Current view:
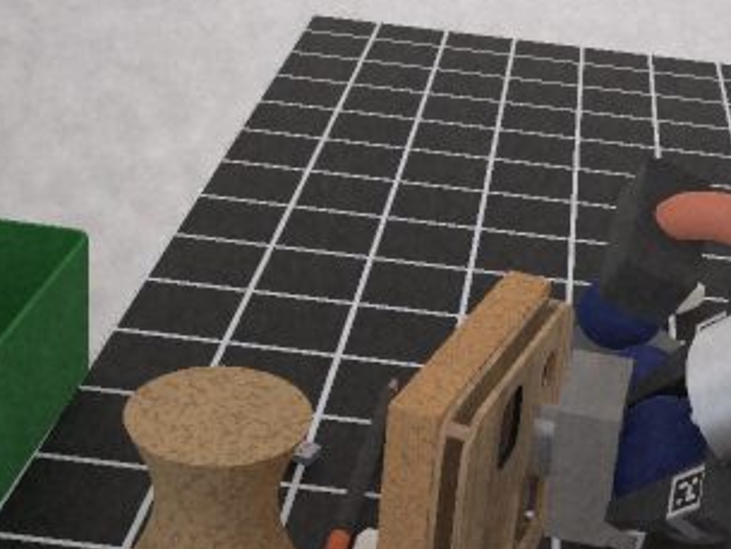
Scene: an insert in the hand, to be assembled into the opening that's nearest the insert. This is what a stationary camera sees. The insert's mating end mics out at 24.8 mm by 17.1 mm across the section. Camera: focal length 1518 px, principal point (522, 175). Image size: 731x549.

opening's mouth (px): (510, 427)

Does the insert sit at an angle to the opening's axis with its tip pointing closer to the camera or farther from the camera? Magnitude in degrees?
closer, 7°
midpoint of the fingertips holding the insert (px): (622, 458)

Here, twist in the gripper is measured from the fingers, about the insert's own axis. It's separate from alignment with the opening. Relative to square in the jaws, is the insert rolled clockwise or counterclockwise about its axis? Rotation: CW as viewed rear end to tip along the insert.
clockwise
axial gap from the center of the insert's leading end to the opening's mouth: 9 mm
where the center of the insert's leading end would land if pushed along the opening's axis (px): (510, 430)
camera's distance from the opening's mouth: 55.1 cm
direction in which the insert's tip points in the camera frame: [-0.98, -0.15, 0.13]
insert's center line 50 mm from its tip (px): (672, 461)

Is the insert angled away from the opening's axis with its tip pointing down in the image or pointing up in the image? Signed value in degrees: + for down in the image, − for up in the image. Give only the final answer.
6

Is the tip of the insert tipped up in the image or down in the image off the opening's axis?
down

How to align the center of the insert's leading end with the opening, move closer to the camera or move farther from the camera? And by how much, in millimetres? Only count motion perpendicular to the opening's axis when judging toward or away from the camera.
Can't tell exactly from this view: probably between 11 mm closer and 4 mm farther. A closer look or another angle would help.
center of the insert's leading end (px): (533, 437)
